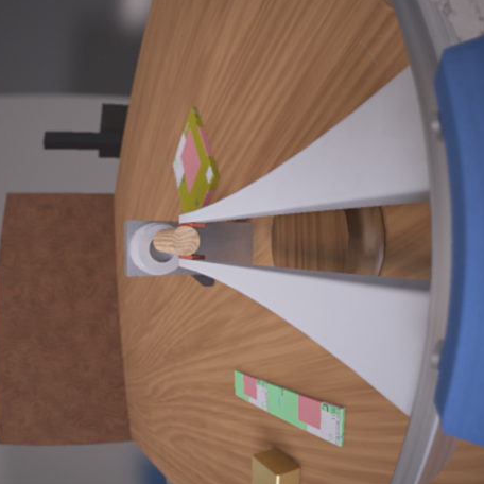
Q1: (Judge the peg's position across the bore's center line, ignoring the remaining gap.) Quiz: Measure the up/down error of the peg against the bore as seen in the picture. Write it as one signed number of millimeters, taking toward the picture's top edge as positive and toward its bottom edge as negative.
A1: +5 mm
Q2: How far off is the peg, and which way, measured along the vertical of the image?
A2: 5 mm toward the top
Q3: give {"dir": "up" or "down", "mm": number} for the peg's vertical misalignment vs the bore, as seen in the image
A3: {"dir": "up", "mm": 5}
